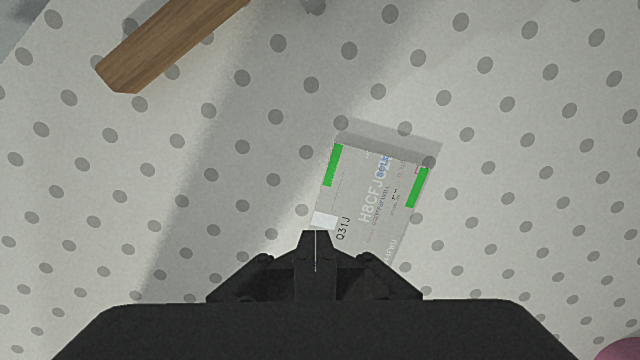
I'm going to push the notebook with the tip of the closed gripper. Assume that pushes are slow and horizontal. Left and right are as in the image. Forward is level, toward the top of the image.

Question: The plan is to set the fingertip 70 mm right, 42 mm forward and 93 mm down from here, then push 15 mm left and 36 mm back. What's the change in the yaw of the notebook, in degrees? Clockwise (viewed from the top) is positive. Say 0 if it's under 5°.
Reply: 0
